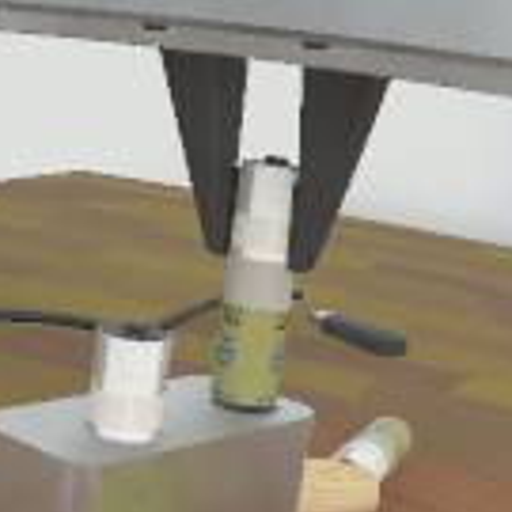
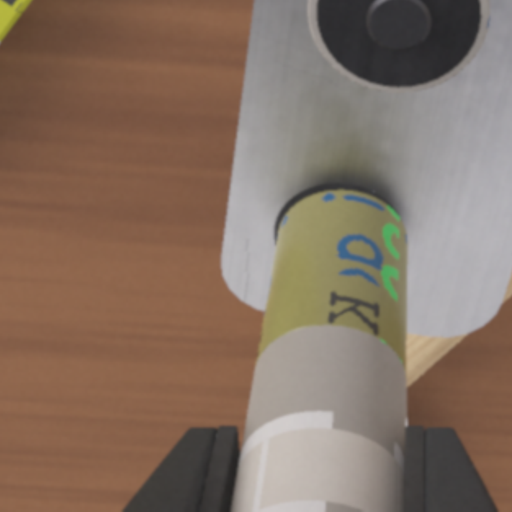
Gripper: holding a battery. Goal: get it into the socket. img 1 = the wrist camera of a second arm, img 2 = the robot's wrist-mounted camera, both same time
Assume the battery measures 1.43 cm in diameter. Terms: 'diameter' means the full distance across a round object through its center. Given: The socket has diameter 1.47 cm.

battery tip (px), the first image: [242, 397]
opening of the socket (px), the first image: [244, 404]
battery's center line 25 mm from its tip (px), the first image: [259, 282]
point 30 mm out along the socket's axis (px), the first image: [264, 265]
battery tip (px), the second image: [343, 239]
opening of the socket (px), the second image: [339, 236]
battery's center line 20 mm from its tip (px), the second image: [331, 375]
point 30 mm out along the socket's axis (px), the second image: [318, 447]
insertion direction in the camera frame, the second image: [0.00, -0.53, 0.85]
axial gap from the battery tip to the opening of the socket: 0.0014 m
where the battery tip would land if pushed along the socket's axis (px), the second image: [343, 231]
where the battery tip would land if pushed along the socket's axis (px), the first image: [241, 403]
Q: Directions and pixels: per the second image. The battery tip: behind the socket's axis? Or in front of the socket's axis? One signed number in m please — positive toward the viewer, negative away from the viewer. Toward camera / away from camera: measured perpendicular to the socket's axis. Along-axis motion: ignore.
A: 0.0007
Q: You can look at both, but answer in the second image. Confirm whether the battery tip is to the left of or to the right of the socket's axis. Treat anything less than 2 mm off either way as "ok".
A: ok
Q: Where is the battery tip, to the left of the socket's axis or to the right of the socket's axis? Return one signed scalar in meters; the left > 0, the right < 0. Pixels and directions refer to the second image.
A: -0.0004
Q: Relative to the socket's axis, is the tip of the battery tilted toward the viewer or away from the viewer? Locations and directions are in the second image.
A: toward
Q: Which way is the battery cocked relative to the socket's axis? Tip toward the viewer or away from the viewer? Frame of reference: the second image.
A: toward
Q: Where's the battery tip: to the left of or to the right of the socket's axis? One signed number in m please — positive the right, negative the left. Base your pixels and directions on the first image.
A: -0.0008
